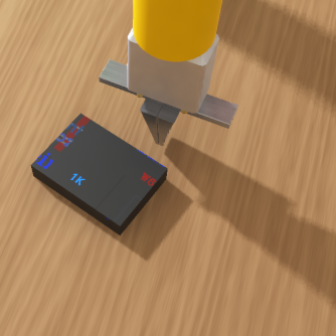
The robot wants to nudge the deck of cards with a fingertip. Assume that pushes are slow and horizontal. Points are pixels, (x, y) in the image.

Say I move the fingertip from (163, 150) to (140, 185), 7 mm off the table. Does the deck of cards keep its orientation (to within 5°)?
No
